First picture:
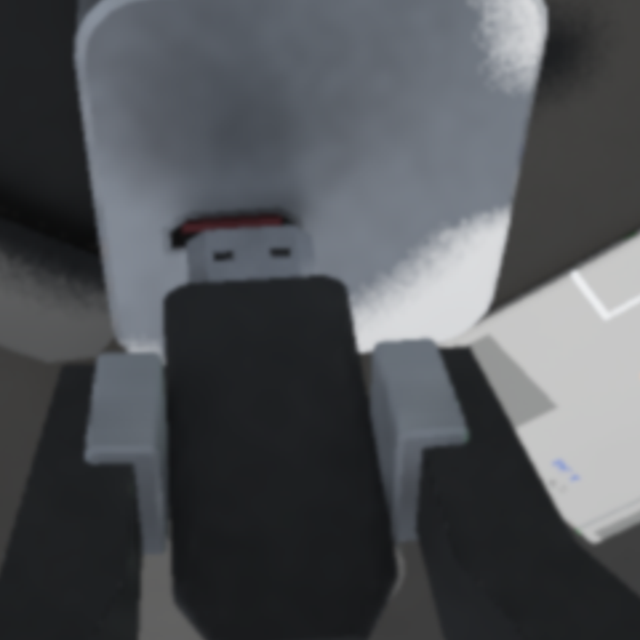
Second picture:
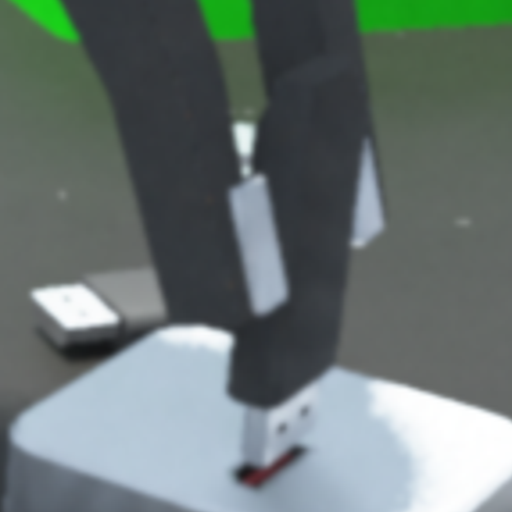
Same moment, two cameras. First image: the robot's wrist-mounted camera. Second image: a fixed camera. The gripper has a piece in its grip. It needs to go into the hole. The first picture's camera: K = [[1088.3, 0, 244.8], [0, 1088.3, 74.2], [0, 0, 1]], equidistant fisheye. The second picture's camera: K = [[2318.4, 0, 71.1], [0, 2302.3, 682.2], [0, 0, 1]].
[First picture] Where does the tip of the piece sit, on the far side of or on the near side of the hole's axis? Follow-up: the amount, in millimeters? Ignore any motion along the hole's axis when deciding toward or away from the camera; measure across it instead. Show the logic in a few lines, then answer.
The first picture: tip at (249, 240), hole at (232, 230)
The second picture: tip at (273, 444), hole at (267, 463)
Let g be the gap along the axis, d the offset away from the first picture's camera, and s the offset to the right in the first picture
s ≈ 1.7 mm
In the first picture it looks 1.3 mm out along the axis: 0.71 g + 0.7 d - 0.01 s = 1.3
In the second picture it looks 2.5 mm out along the axis: 0.9 g - 0.16 d + 0.42 s = 2.5
Solving: g = 2.0 mm, d = -0.1 mm
So: 0.1 mm to the near side
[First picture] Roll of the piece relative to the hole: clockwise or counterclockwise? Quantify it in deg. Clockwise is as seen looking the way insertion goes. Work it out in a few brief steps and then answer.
Across its tip, its midline runs from (186, 244) to (311, 236)
Matched to the hole, that would run from (186, 244) to (311, 236)
So it's rolled about 0°
So: 0°
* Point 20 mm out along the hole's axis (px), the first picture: (248, 370)
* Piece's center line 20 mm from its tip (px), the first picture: (264, 383)
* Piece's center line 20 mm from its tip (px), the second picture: (290, 299)
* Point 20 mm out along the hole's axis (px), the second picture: (285, 318)
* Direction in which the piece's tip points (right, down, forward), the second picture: [-0.06, 0.84, 0.55]
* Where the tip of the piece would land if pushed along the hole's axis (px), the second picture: (272, 458)
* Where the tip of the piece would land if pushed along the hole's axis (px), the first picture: (247, 228)
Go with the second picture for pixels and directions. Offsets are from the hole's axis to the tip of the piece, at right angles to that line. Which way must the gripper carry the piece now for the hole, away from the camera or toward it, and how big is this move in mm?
Toward the camera, 1.6 mm.
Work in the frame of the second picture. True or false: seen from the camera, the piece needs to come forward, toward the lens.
True
